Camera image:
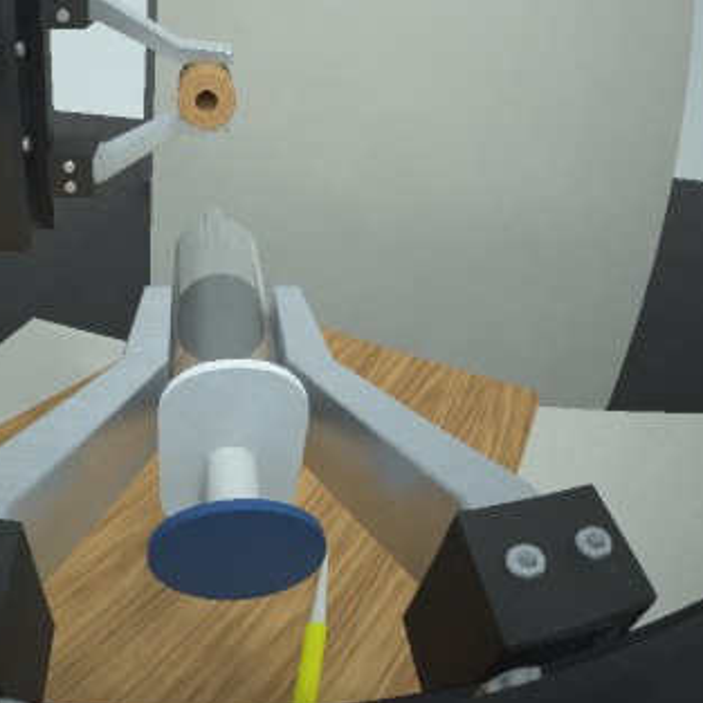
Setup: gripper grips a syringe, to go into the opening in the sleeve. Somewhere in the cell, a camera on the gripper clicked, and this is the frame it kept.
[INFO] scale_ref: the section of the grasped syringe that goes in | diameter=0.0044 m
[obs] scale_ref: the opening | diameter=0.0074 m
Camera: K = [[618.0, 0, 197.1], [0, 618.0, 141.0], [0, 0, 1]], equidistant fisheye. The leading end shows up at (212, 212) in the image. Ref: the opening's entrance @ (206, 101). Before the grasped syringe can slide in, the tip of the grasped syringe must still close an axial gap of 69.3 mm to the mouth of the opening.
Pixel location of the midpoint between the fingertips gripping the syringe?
(220, 326)
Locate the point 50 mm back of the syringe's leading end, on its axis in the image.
(222, 347)
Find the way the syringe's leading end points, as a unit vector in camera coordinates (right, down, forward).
[-0.01, -0.32, 0.95]
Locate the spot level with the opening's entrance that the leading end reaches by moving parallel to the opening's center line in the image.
(206, 122)
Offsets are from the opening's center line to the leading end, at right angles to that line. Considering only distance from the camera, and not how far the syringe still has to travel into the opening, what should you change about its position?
Move it closer to the camera
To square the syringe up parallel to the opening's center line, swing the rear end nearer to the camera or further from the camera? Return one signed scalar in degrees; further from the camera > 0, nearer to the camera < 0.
0
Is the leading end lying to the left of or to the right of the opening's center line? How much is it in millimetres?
left, 0.6 mm
